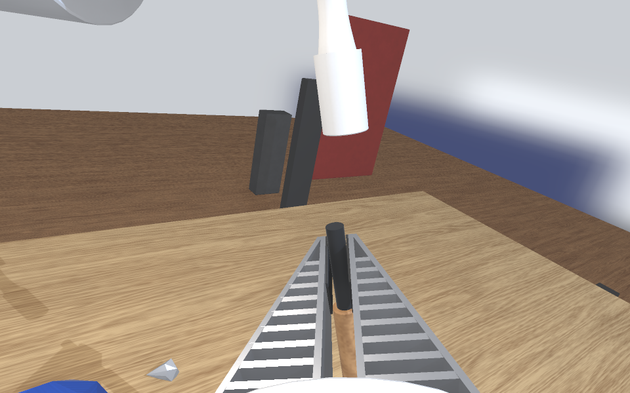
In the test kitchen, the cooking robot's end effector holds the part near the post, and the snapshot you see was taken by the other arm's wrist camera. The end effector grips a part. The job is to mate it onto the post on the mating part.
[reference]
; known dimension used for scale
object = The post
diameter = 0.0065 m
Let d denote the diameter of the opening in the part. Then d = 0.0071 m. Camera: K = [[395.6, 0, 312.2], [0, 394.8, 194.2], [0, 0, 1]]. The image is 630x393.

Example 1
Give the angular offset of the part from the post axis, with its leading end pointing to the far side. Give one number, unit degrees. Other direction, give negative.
-3.2

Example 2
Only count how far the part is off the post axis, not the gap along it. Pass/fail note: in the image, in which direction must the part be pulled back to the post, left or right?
Left

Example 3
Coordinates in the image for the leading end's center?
[345, 131]

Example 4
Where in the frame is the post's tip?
[334, 226]

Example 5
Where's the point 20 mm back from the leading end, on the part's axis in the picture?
[338, 66]

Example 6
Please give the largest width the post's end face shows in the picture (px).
18 px

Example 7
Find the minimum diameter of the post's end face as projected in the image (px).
8 px

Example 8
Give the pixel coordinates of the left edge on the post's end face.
[325, 227]

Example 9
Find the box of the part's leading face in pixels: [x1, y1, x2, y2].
[323, 127, 368, 136]

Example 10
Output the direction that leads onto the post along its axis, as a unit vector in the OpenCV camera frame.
[0.14, 0.93, 0.35]

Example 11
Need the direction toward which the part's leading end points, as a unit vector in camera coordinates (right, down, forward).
[0.13, 0.95, 0.30]

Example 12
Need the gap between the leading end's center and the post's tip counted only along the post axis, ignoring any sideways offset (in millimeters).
33 mm

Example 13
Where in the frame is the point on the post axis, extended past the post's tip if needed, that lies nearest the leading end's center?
[322, 134]

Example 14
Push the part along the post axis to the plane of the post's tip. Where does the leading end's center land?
[356, 224]

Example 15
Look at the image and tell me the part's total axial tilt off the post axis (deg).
3.2 degrees
